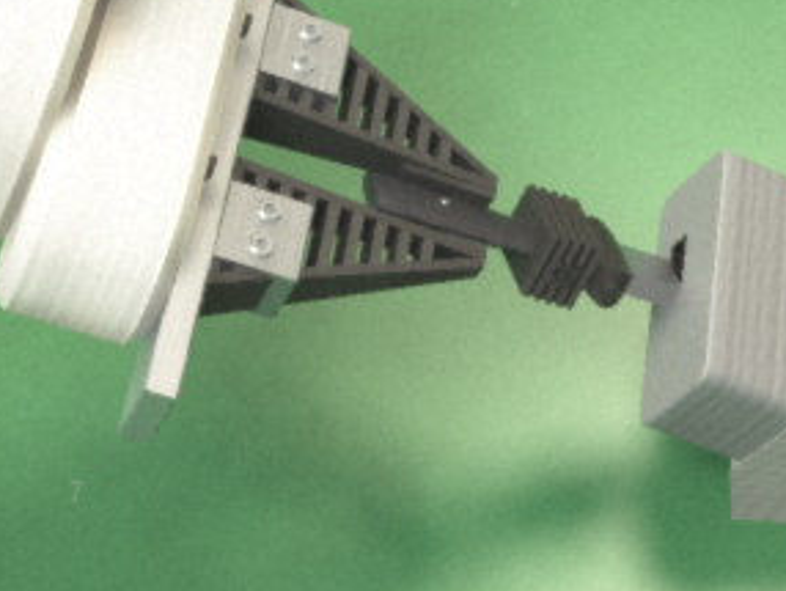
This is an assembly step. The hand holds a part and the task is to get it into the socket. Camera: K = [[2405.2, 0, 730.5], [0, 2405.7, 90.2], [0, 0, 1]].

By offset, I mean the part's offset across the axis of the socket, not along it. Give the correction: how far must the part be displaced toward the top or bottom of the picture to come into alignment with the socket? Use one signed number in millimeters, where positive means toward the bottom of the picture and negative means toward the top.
-4.4 mm
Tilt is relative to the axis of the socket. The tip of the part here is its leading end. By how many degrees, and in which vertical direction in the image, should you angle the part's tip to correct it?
4° down
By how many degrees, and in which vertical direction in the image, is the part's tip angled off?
4° up
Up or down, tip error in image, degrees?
Up 4°
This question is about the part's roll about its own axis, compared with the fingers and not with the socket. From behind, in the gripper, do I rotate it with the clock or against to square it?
with
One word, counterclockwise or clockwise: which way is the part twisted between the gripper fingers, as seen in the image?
counterclockwise
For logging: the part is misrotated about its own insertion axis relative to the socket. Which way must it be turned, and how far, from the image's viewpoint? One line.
clockwise 31 degrees
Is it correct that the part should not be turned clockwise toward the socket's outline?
No
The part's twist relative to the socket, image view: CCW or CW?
CCW
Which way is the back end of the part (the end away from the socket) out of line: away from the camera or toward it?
Toward it
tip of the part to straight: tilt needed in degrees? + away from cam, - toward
-6°
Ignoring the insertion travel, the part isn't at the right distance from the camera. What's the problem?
It's too close to the camera.
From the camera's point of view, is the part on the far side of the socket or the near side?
The near side
